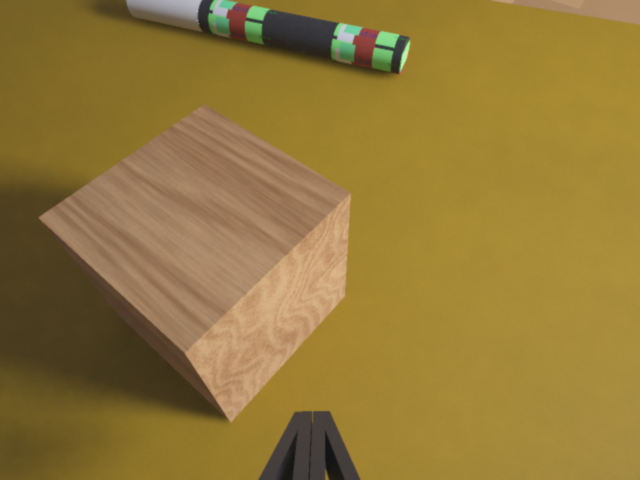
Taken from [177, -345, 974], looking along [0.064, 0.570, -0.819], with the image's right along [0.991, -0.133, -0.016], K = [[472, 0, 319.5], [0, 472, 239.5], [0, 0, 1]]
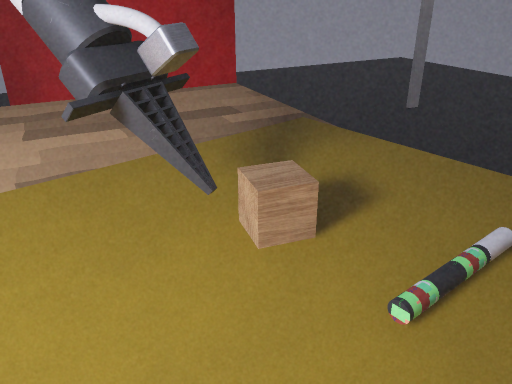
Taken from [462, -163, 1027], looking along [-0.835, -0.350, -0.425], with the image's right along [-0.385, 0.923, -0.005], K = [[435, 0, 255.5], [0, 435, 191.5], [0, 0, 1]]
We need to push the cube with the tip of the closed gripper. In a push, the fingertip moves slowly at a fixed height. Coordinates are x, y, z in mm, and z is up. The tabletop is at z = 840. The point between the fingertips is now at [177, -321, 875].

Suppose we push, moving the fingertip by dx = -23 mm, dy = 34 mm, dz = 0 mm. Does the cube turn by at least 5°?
Yes
